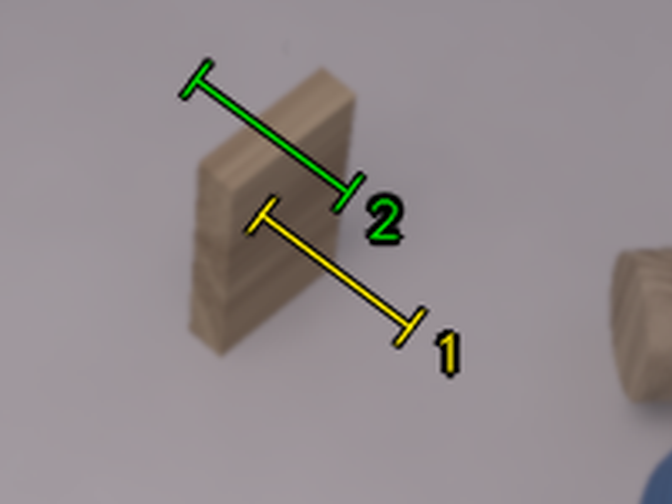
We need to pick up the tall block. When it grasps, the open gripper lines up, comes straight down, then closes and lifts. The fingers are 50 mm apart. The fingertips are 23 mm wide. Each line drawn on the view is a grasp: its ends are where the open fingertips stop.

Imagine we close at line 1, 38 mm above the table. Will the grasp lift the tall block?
No.
